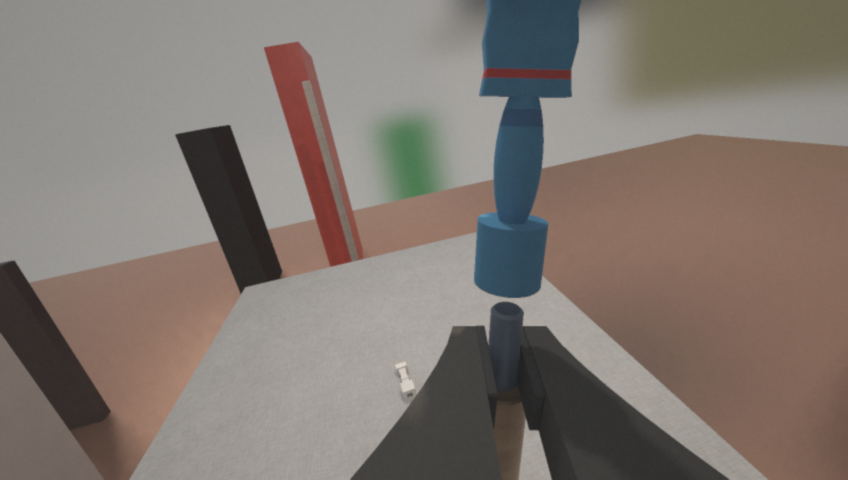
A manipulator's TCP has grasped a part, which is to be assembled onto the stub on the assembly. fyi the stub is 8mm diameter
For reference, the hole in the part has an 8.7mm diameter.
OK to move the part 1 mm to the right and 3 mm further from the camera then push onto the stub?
Not yet. That move goes the wrong way. Swing the part's tail end 3° nearer to the camera, pivoting on its leading end. Move the part 1 mm to the right and 3 mm nearer to the camera. Then slide it straight on.
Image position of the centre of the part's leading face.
(506, 283)
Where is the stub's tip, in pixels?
(507, 308)
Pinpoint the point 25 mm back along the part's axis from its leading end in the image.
(515, 182)
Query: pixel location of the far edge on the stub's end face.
(507, 301)
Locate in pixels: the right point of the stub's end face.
(520, 309)
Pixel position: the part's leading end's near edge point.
(505, 298)
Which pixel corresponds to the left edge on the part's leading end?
(473, 279)
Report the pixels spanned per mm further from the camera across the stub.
2.1
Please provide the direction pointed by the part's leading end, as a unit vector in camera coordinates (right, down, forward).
[-0.02, 0.95, 0.31]
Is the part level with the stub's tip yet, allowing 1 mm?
No
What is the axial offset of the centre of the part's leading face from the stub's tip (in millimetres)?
5 mm
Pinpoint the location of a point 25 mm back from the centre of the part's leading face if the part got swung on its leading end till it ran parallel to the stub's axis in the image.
(514, 183)
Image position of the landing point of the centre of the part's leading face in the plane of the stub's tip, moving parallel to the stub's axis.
(505, 302)
